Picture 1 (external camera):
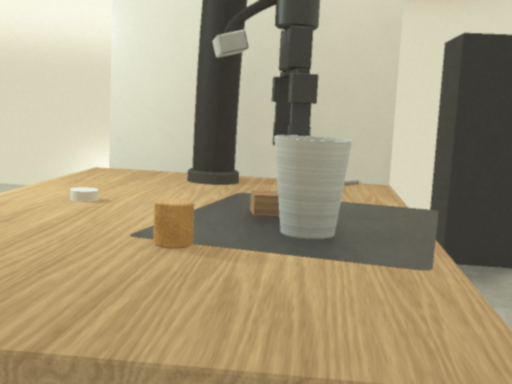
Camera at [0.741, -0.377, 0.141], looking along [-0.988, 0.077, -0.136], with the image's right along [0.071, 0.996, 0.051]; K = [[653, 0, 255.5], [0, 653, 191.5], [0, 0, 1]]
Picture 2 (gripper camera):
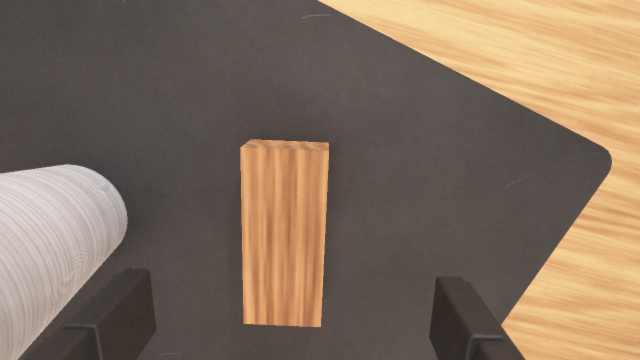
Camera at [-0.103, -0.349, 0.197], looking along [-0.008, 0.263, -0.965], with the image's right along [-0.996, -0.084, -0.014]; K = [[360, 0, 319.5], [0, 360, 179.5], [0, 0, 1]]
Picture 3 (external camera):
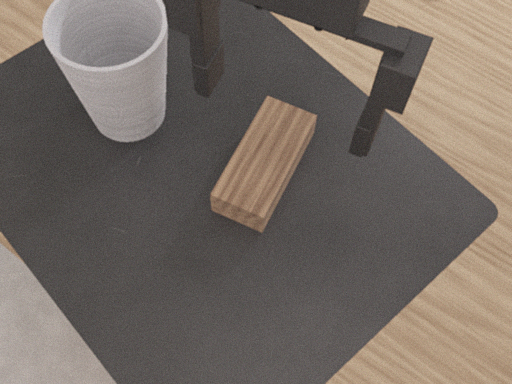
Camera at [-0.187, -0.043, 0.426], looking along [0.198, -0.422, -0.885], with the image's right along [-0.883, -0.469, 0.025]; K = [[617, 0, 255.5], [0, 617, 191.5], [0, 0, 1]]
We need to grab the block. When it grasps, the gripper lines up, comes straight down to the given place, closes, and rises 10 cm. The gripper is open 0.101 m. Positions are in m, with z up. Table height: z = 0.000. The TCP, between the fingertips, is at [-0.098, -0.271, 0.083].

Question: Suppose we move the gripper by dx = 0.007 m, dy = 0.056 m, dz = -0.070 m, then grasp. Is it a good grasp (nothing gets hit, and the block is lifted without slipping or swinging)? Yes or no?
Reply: Yes

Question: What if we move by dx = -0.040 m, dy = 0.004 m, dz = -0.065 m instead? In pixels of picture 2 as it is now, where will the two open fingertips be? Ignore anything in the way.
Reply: [282, 242] and [469, 247]
